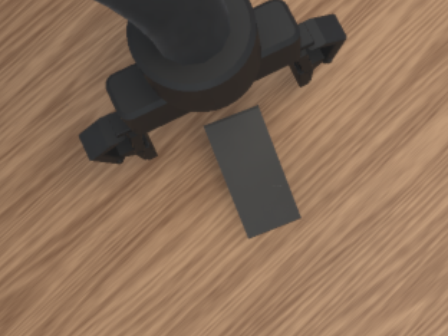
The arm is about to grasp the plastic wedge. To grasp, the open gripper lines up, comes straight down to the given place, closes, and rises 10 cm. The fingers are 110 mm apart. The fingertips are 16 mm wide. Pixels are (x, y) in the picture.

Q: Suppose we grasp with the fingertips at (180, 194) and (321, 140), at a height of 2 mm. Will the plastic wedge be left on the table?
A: No
